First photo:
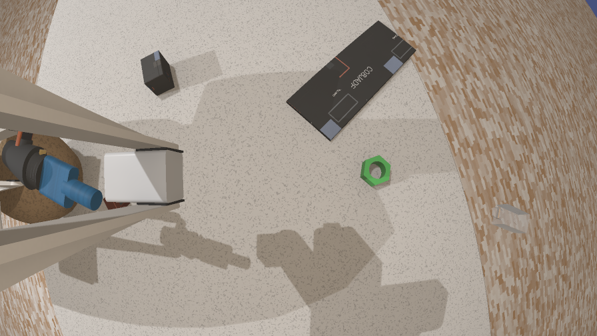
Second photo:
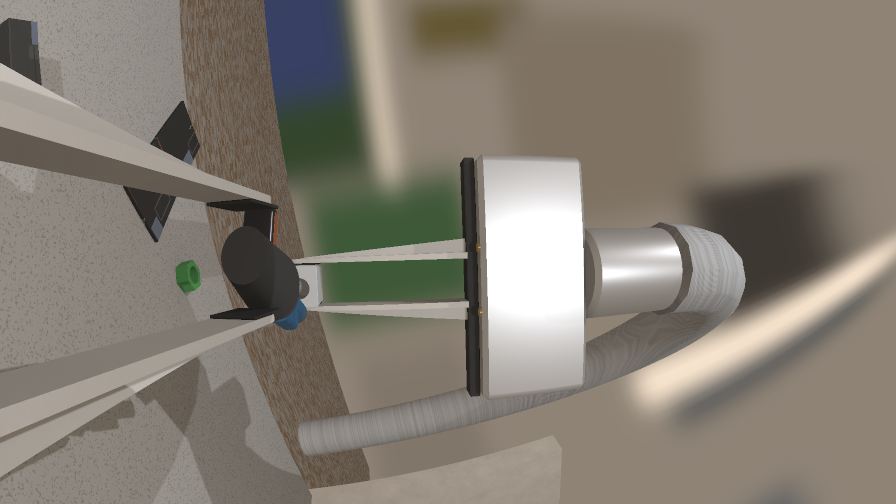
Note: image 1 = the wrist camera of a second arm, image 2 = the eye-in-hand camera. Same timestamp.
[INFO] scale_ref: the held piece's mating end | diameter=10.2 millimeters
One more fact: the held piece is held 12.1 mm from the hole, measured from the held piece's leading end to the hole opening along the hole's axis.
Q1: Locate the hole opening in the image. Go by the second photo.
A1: [299, 288]
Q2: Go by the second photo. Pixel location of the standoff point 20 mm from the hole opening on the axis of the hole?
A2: [292, 292]
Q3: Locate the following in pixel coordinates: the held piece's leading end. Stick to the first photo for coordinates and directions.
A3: [96, 200]
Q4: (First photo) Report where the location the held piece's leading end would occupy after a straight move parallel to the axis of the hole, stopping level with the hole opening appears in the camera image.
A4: [116, 201]
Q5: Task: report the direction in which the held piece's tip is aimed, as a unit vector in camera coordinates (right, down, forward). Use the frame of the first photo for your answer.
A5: [0.95, 0.29, 0.07]
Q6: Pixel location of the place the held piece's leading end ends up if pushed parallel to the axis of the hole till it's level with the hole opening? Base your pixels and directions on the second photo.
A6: [300, 309]
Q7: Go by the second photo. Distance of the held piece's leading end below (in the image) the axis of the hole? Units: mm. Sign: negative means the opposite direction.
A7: 10
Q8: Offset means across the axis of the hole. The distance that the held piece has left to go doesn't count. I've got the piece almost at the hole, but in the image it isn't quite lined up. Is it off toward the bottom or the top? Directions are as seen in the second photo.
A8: bottom
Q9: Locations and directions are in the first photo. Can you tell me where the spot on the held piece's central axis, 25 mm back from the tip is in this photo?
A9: [63, 184]
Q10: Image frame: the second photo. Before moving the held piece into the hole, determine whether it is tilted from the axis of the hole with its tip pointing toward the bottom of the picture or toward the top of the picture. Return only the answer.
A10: down
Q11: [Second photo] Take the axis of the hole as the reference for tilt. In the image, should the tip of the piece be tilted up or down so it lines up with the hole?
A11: up
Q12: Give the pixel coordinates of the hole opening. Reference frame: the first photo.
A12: [115, 178]
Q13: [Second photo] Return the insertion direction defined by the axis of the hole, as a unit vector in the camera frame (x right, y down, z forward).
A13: [-0.23, 0.01, 0.97]
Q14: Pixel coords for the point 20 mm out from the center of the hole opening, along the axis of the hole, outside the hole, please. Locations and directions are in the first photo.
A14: [83, 179]
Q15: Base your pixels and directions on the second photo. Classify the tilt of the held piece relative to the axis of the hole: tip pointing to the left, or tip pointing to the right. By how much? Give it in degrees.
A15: right, 1°
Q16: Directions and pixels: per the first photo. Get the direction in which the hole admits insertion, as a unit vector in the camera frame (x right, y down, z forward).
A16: [0.99, -0.02, 0.10]
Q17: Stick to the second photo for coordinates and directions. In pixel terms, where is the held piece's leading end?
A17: [296, 312]
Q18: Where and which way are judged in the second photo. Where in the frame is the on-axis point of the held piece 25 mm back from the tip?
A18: [286, 301]
